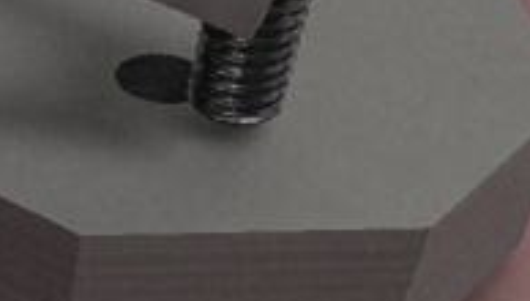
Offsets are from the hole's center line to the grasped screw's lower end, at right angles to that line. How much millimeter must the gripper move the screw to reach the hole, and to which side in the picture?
12.2 mm to the left
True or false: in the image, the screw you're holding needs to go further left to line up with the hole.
True
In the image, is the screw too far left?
No
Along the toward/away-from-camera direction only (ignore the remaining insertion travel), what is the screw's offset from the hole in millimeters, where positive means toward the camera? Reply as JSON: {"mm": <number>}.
{"mm": 11.1}
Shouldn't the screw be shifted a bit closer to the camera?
No
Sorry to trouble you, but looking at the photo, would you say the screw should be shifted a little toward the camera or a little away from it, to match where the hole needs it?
away
